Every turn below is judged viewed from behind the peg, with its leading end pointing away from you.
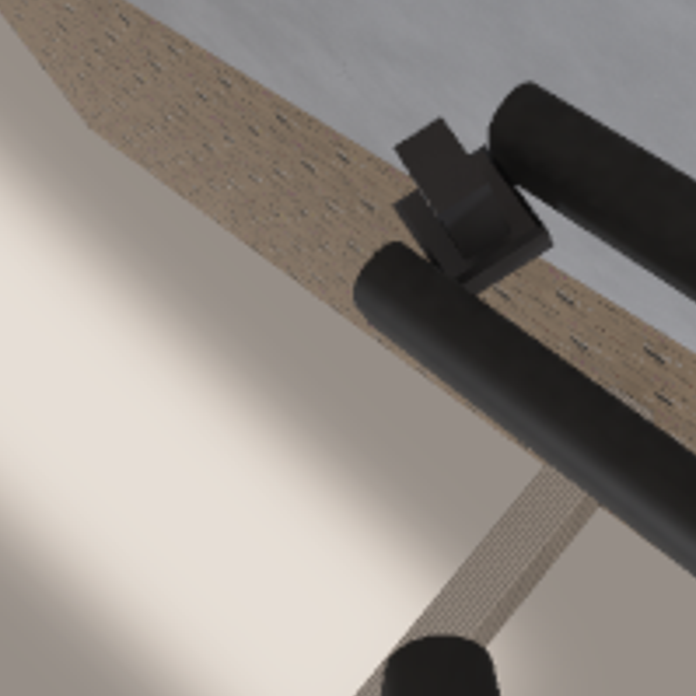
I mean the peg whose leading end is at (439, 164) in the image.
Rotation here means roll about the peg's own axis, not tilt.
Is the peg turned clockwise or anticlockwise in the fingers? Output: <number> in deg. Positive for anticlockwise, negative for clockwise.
20
